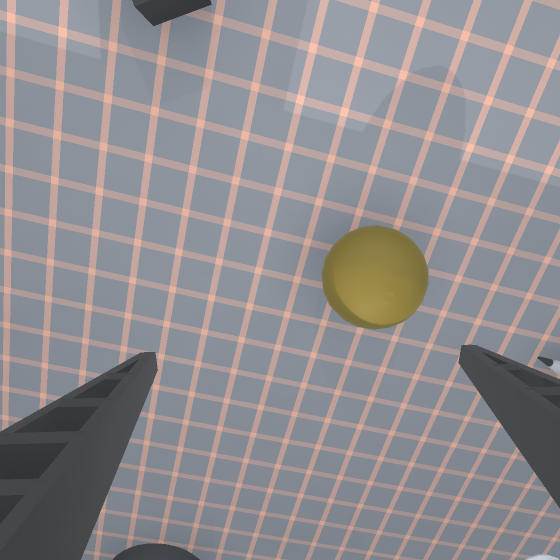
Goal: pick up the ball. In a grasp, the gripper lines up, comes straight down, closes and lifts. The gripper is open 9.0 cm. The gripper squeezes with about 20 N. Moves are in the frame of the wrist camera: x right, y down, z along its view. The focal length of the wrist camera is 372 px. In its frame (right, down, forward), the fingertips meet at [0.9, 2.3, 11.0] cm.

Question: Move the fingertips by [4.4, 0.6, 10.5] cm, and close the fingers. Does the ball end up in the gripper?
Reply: No.

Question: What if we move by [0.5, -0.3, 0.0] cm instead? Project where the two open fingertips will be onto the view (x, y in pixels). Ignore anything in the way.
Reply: [174, 350] and [478, 343]

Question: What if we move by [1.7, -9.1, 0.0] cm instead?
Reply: [213, 51] and [515, 48]
